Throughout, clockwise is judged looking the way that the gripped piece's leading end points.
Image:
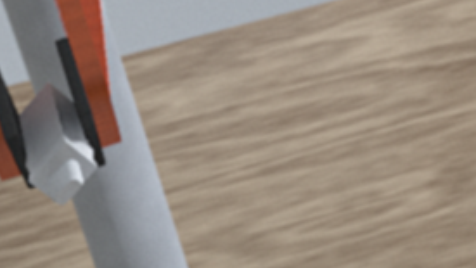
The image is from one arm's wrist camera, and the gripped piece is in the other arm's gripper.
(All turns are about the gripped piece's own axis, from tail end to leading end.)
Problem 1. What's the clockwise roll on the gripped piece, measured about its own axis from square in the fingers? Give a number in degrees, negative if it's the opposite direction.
31
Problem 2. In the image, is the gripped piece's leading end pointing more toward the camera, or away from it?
toward
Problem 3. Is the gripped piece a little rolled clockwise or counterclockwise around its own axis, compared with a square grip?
clockwise
